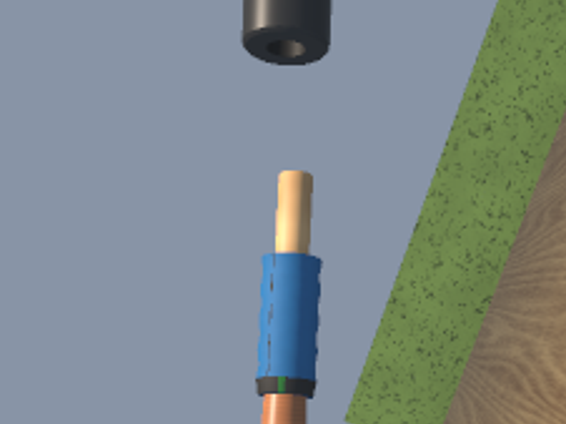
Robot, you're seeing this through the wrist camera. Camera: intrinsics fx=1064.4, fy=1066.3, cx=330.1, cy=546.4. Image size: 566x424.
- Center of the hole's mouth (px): [285, 49]
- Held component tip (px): [296, 175]
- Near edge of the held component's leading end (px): [296, 170]
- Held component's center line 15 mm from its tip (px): [289, 309]
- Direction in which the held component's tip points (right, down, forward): [0.05, -1.00, -0.04]
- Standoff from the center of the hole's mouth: 14.3 mm
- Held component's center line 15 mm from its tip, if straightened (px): [290, 309]
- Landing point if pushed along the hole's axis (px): [301, 46]
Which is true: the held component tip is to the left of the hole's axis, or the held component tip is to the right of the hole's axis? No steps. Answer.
Right
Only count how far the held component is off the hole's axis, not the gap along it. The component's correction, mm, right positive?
-1.7 mm
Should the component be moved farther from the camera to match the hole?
Yes
